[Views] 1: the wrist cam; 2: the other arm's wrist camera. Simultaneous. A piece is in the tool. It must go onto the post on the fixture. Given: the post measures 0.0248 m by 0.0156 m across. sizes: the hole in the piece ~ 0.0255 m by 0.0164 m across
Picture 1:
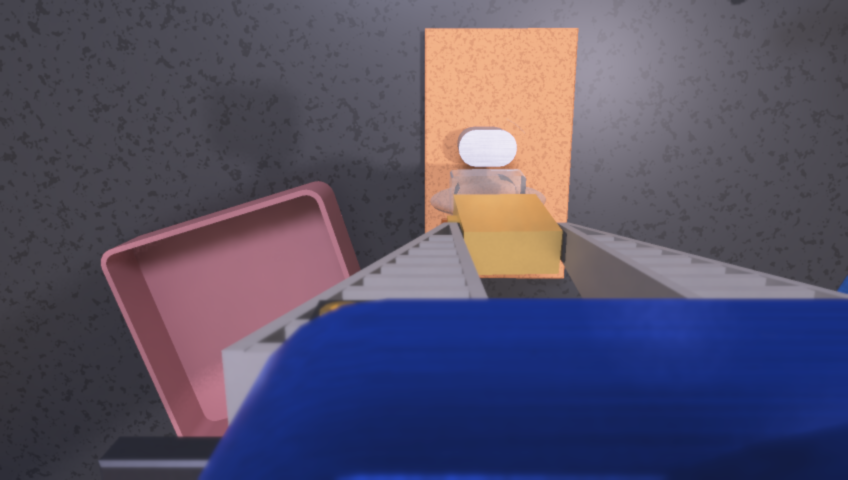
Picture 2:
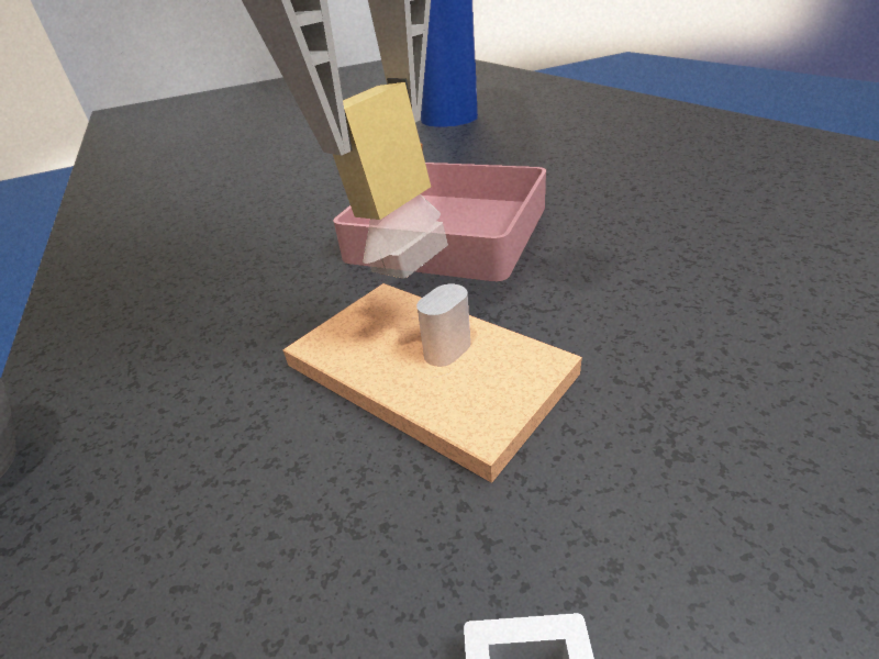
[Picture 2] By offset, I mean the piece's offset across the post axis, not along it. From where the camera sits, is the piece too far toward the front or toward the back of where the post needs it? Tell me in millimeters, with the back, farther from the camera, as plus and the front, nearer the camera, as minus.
+13.2 mm

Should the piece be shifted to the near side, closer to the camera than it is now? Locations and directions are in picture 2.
Yes

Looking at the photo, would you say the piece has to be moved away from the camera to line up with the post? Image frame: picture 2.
No

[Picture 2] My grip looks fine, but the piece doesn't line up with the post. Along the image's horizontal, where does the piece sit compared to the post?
To the left of it.

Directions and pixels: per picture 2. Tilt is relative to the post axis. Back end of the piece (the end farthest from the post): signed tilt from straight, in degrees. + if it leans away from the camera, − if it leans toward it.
2.6°

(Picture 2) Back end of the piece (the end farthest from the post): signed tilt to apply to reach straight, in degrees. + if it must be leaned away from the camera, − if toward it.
-2.6°

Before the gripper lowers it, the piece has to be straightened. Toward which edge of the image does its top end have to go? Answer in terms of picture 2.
Right
